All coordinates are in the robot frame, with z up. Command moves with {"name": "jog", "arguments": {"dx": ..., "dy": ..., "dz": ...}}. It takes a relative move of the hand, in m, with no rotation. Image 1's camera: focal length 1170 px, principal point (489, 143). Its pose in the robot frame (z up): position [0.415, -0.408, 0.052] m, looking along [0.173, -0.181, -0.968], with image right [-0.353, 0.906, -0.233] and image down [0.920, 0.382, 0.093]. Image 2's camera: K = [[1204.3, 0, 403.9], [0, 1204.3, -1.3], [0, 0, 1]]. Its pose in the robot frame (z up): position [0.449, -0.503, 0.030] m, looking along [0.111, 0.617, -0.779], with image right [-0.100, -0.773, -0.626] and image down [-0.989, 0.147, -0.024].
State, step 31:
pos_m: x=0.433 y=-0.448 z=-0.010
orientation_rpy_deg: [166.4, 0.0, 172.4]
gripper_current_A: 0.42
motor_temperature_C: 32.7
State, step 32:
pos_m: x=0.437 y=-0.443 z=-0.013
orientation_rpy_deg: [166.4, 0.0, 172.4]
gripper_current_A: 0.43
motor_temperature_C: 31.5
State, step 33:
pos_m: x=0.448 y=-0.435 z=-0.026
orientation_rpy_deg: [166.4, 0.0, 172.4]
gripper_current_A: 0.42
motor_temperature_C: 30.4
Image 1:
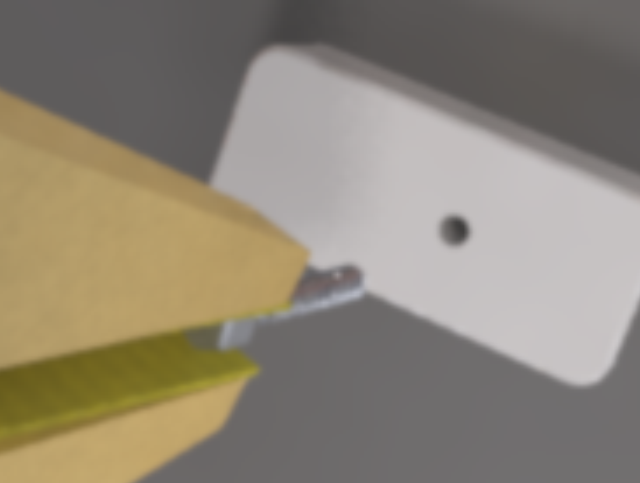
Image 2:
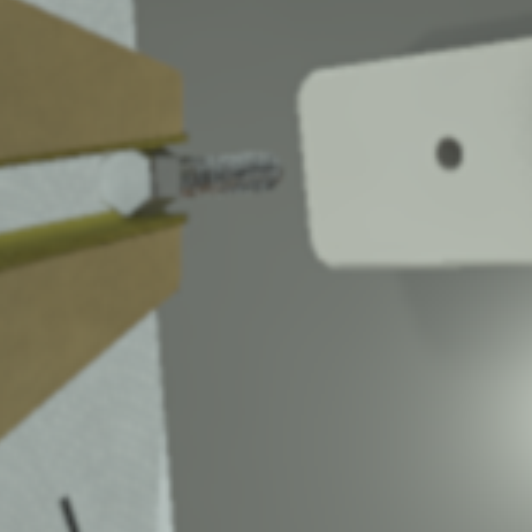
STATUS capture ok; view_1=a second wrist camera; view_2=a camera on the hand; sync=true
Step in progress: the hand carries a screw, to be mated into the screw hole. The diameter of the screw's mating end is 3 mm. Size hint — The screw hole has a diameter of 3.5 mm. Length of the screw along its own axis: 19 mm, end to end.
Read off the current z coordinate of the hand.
-0.026
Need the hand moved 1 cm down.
{"name": "jog", "arguments": {"dx": 0.000, "dy": 0.000, "dz": -0.010}}
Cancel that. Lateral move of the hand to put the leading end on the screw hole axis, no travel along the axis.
{"name": "jog", "arguments": {"dx": 0.000, "dy": 0.002, "dz": 0.000}}
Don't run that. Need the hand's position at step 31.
x=0.433 y=-0.448 z=-0.010
